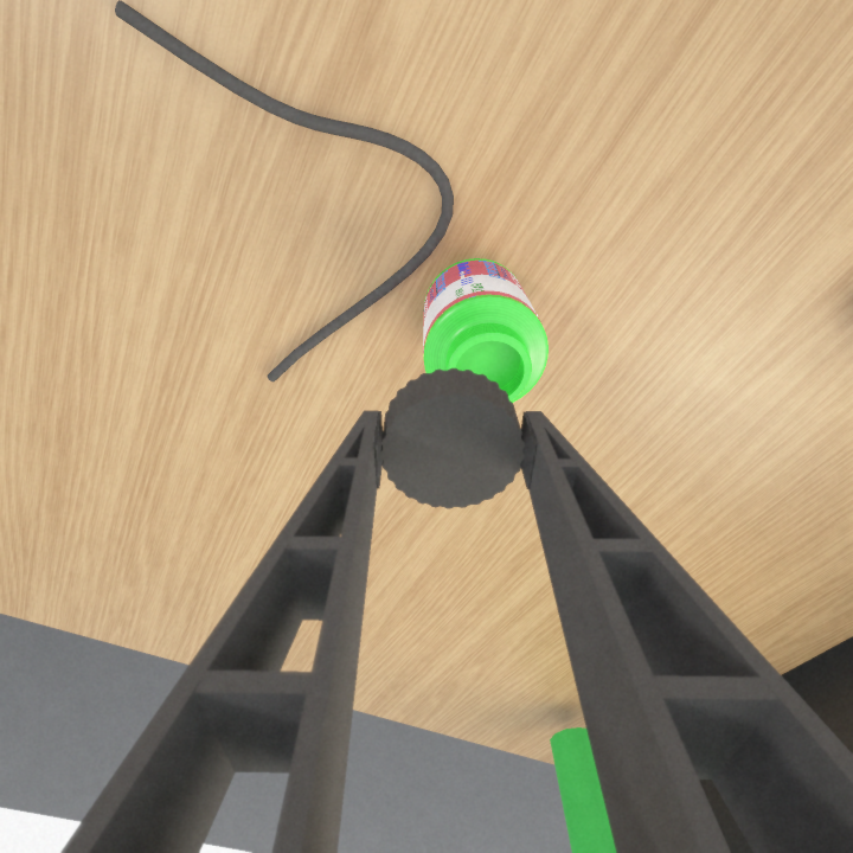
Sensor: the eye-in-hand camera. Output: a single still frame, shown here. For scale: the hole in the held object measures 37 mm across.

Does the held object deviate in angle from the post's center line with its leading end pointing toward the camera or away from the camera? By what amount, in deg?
0 deg
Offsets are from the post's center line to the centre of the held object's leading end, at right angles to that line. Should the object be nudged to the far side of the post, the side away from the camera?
Yes
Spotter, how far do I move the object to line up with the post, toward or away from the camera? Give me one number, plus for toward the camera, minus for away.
-14.3 mm
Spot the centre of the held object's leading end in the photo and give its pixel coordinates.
(450, 427)
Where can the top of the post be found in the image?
(489, 373)
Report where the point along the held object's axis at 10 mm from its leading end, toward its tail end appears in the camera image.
(451, 446)
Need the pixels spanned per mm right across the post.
2.4
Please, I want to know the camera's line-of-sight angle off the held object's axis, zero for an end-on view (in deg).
34
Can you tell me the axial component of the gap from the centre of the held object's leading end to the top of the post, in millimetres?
56.5
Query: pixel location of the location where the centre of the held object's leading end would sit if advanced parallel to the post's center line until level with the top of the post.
(443, 349)
